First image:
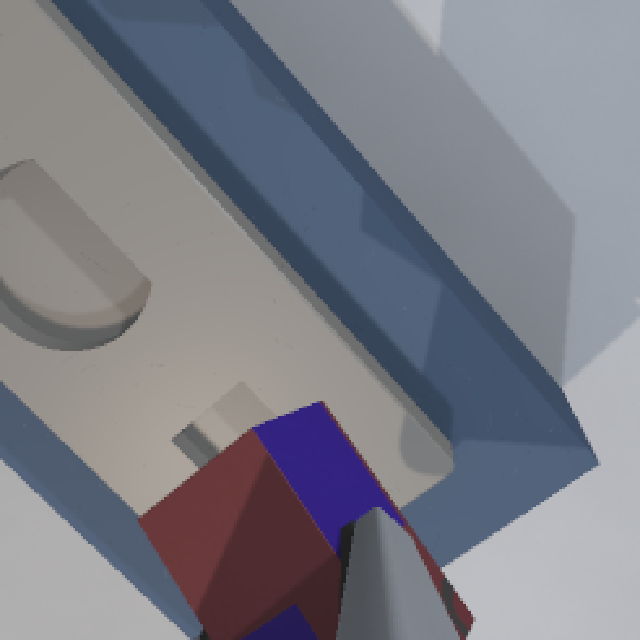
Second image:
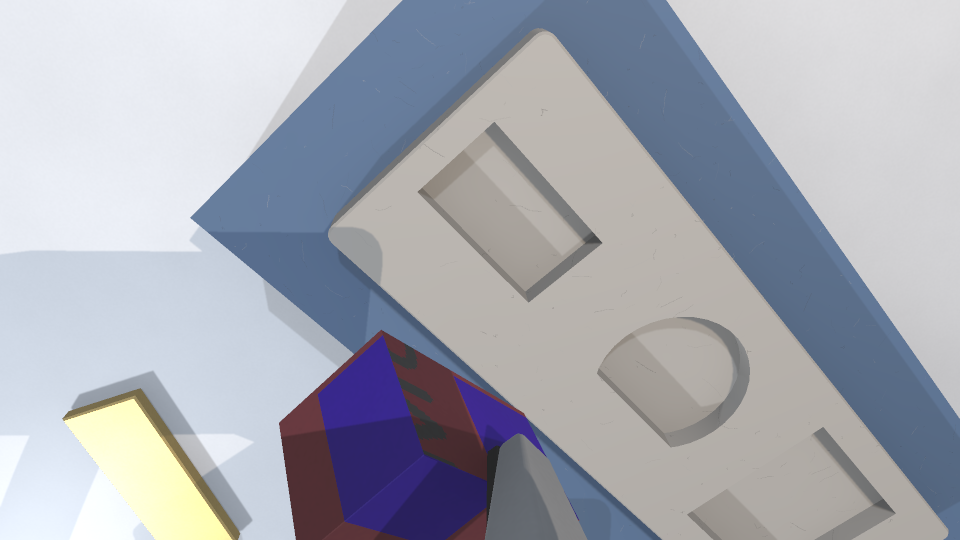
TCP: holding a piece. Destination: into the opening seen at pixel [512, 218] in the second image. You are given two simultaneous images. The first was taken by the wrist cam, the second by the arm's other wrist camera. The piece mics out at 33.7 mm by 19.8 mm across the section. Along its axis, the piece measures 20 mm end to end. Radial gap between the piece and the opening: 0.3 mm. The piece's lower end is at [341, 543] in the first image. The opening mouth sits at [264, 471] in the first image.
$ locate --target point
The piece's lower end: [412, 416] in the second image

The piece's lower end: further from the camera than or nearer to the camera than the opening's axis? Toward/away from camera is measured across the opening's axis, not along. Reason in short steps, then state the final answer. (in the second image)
The second image: leading end at [412, 416], opening at [512, 218]
The first image: leading end at [341, 543], opening at [264, 471]
Let g be the gap along the axis, d the offset away from the second image's camera, and s the offset to the right in the second image
s ≈ -20.5 mm
In the second image it looks 23.8 mm out along the axis: 0.36 g + 0.91 d + 0.2 s = 23.8
In the first image it looks 5.3 mm out along the axis: 0.52 g - 0.78 d + 0.36 s = 5.3
Solving: g = 44.2 mm, d = 13.2 mm
=> Further
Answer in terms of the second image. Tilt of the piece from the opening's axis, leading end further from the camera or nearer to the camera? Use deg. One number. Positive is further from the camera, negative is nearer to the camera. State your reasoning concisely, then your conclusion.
If it were straight, the piece would be seen about 38° from end-on
It's seen about 53° from end-on
Its rear end leans 53 - 38 = 15° further from the camera, so its leading end points nearer to the camera
=> -15
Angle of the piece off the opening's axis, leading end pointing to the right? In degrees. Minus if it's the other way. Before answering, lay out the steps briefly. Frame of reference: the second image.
Leading end at [412, 416]
20 mm back along its center line: [454, 537]
If it were straight, that would be at [407, 520]
The difference has a component of 43.0 px to the right
At about 8.08 px/mm, that's 43.0 / 8.08 = 5.3 mm
Its rear end leans asin(5.3 / 20) = 15° that way, so its leading end points to the left
=> -15
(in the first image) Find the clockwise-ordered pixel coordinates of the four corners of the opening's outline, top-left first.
[170, 440], [241, 380], [358, 502], [285, 555]
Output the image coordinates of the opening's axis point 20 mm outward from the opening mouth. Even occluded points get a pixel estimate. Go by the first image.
[242, 528]
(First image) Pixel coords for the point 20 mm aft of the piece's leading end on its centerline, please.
[274, 604]
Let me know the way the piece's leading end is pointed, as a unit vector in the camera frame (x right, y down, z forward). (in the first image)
[0.38, -0.05, 0.92]
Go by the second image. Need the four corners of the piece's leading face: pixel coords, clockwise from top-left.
[278, 422], [380, 329], [523, 412], [437, 483]
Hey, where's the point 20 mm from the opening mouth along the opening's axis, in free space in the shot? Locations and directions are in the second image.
[524, 257]
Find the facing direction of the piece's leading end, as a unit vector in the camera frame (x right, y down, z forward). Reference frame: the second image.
[-0.34, -0.60, 0.73]
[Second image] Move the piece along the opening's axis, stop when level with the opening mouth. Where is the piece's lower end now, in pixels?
[420, 286]
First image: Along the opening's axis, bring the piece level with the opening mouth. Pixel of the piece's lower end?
[361, 408]
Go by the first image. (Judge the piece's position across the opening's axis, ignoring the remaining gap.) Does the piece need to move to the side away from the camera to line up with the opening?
Yes
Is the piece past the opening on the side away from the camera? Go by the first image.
No
